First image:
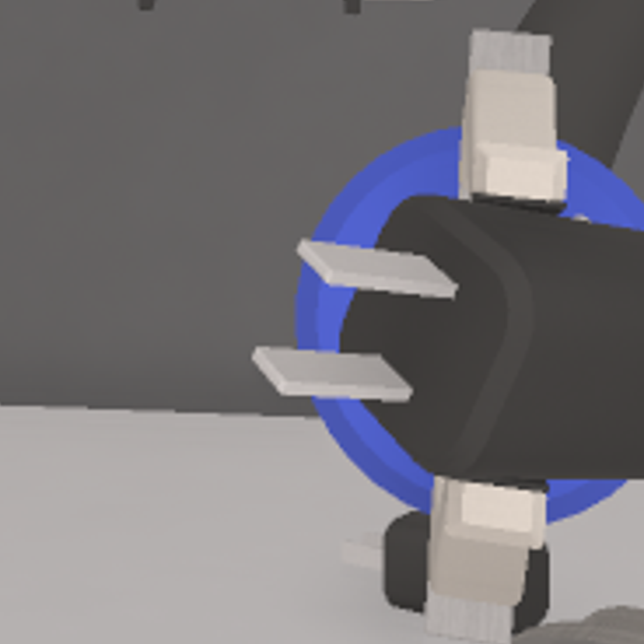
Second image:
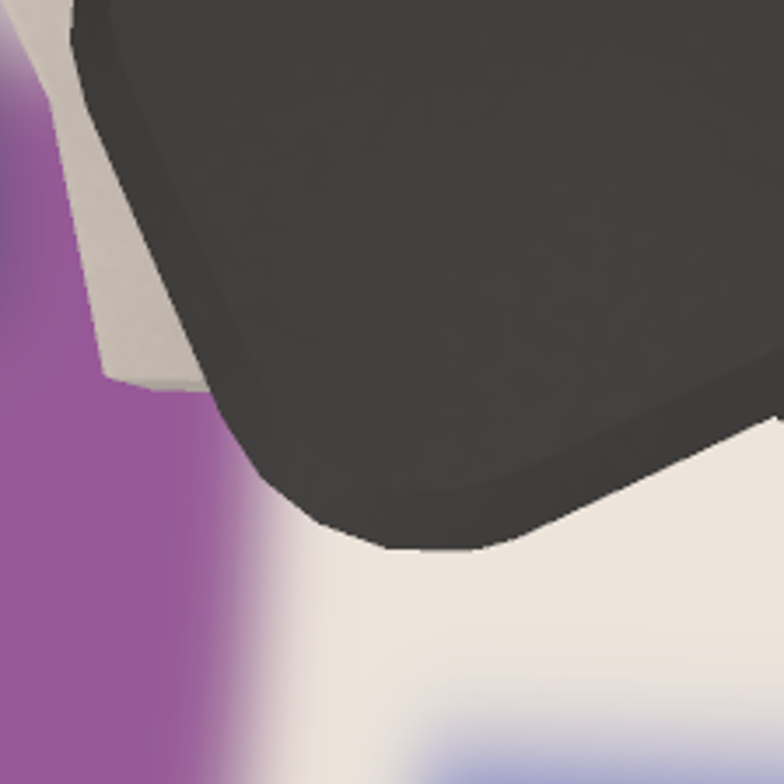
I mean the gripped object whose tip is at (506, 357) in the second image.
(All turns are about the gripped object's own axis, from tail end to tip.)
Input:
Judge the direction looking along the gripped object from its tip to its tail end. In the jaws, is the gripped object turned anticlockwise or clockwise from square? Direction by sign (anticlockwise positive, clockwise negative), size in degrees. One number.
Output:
-26.3
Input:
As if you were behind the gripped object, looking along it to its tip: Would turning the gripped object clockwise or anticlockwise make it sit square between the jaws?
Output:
clockwise
